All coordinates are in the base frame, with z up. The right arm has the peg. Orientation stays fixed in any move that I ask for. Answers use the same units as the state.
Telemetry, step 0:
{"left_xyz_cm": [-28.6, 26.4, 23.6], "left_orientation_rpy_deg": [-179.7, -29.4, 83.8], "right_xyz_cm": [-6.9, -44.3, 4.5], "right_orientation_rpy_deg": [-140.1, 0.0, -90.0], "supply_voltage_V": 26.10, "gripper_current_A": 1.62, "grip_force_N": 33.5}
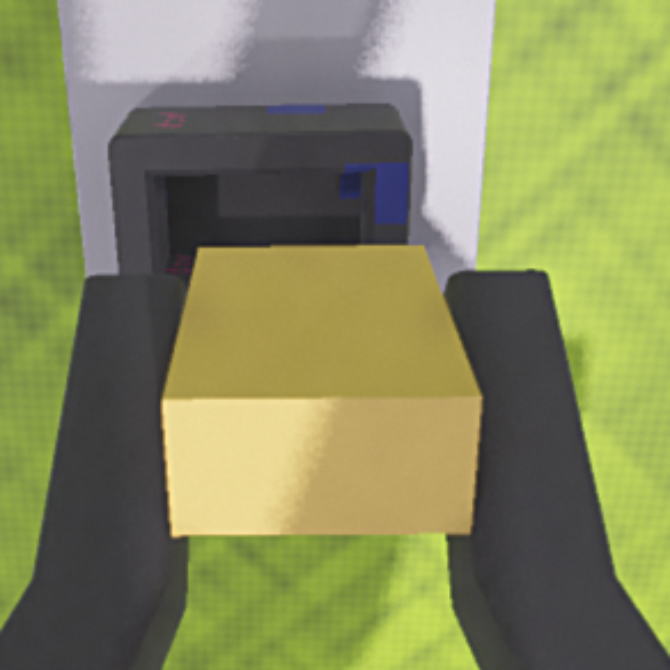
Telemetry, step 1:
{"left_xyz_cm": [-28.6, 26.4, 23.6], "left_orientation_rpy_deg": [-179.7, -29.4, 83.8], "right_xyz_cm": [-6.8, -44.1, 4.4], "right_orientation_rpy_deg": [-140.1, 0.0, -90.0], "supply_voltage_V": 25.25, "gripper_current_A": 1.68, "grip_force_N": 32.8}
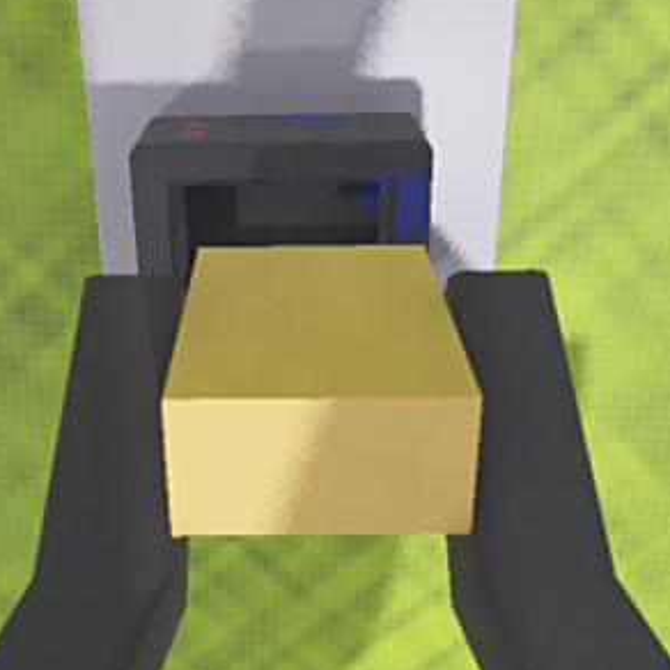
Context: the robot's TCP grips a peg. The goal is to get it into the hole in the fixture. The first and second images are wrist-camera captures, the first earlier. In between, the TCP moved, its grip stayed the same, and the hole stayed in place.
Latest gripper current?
1.68 A
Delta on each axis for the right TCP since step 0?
[0.1, 0.2, -0.1]
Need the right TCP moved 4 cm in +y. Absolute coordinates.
[-6.8, -40.1, 4.4]
